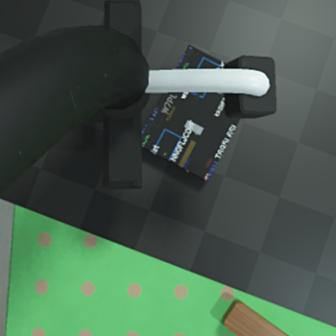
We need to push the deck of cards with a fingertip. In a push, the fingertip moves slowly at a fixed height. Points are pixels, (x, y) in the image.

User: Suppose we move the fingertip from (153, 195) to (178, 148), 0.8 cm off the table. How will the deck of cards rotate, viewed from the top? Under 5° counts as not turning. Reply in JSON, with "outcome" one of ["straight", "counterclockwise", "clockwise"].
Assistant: {"outcome": "straight"}

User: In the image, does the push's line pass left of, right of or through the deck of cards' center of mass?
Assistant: Through it

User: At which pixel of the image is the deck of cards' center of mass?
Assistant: (197, 113)

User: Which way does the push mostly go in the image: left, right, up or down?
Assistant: up
